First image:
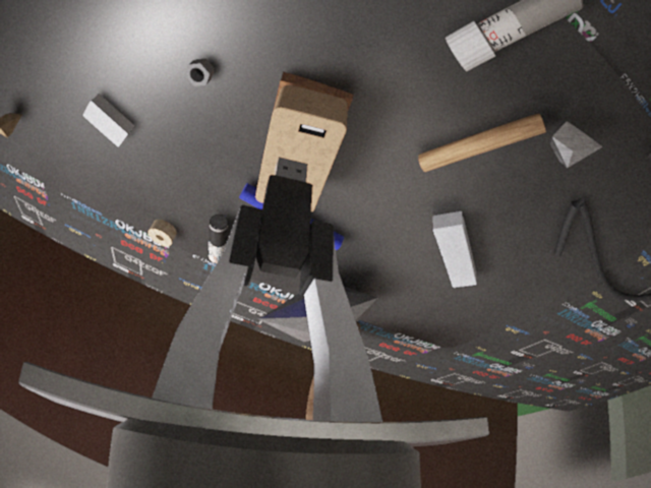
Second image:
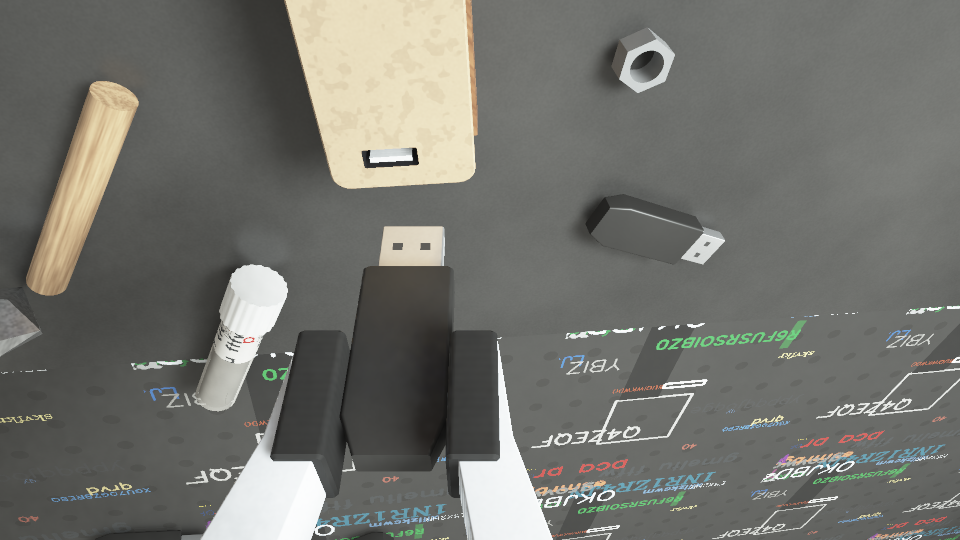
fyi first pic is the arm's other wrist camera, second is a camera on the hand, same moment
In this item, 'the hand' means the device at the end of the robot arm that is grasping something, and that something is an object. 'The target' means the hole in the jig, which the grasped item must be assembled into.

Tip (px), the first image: (292, 163)
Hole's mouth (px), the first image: (312, 131)
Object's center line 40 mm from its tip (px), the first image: (282, 247)
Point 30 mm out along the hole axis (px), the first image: (305, 177)
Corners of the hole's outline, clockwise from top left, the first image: (300, 123), (327, 130), (324, 138), (297, 131)
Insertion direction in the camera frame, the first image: [0.04, -0.81, 0.59]
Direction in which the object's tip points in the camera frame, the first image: [0.00, -0.80, 0.59]
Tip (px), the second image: (414, 234)
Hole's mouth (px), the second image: (390, 157)
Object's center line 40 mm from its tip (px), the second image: (397, 412)
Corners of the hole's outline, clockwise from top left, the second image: (360, 150), (416, 147), (419, 165), (364, 168)
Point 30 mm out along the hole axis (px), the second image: (381, 252)
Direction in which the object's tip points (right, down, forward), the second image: [0.00, -0.74, 0.67]
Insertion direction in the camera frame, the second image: [-0.04, -0.72, 0.69]
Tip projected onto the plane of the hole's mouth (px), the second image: (417, 158)
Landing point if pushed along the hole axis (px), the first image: (299, 126)
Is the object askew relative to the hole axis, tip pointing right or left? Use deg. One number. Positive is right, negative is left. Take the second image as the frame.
2.0
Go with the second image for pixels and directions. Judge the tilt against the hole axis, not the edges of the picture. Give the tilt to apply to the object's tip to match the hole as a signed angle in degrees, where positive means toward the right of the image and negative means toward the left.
-2.0°
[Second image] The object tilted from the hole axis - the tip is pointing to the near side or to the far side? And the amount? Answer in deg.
Near side, 1.7°
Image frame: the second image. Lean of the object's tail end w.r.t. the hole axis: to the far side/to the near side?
Far side
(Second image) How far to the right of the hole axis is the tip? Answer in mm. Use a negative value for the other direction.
6.1
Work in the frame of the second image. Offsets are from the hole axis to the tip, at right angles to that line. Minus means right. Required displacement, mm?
6.1 mm
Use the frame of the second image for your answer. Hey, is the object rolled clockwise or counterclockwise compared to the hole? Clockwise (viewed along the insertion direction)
Clockwise
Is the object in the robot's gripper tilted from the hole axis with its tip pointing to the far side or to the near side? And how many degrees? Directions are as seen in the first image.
Far side, 1.1°
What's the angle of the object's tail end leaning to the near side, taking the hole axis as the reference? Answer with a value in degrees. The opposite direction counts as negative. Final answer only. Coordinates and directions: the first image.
1.1
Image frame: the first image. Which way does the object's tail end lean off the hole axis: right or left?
Right
